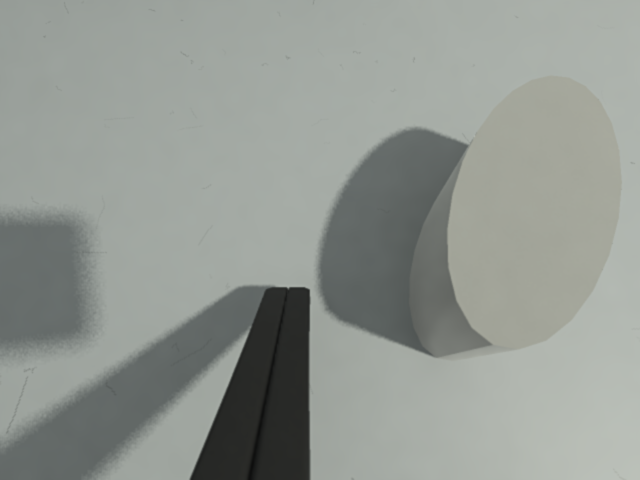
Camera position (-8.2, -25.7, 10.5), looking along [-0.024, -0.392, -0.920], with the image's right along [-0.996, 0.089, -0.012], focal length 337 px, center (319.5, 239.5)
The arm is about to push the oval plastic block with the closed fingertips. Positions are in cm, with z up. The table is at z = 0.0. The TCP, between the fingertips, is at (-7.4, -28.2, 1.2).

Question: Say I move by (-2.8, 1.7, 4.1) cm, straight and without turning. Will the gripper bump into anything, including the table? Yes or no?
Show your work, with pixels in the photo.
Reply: Path of the gripper's tip: (288, 292) to (448, 319)
Height above the table: 1.2 cm to 5.2 cm
Nothing is in the way.
Answer: No

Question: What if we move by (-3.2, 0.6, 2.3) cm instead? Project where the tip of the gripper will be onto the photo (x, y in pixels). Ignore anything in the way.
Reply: (425, 278)
